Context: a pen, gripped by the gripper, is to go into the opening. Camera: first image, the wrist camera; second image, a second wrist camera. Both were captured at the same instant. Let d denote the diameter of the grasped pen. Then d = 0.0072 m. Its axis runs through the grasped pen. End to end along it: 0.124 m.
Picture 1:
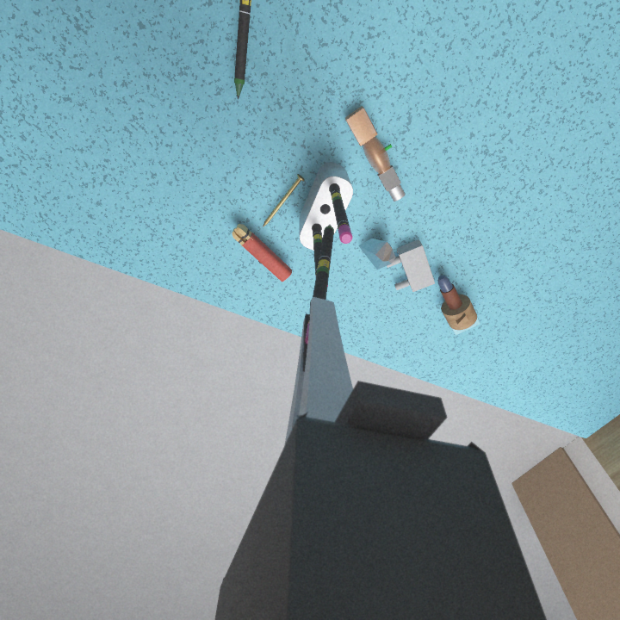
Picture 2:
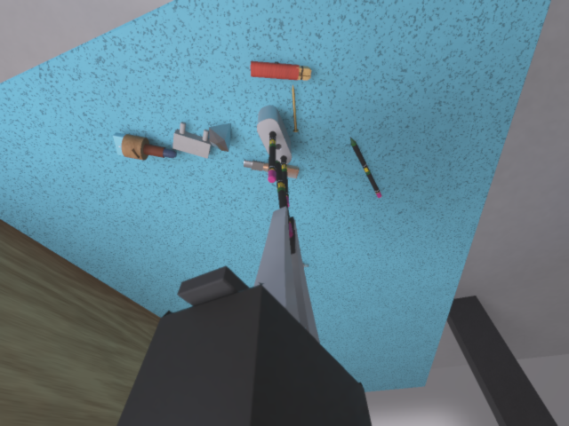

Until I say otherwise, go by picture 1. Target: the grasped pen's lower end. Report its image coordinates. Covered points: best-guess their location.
[330, 224]
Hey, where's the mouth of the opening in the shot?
[325, 209]
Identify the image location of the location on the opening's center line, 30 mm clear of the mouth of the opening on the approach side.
[327, 224]
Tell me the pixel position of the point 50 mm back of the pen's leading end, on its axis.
[324, 259]
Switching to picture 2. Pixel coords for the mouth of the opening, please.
[278, 146]
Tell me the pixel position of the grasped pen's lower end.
[276, 160]
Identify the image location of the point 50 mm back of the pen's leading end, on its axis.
[280, 182]
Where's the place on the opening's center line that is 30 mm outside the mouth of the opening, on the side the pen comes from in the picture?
[278, 160]
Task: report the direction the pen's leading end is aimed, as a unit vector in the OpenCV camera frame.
[-0.09, -0.60, 0.80]
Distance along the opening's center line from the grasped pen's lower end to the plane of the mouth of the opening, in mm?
27.9 mm
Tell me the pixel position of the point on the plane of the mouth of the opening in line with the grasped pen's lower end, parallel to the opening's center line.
[276, 147]
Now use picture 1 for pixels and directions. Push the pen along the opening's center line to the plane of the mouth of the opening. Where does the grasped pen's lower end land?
[327, 210]
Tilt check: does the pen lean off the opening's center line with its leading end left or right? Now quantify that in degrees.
right, 8°
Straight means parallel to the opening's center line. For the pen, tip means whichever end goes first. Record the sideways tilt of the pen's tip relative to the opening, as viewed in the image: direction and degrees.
Right, 8°
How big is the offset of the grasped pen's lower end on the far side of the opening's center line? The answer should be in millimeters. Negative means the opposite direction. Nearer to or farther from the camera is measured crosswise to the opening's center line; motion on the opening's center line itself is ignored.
+1.1
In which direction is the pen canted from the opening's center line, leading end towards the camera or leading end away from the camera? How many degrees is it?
towards, 1°
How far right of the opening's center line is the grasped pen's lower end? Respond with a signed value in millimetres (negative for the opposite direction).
+1.6
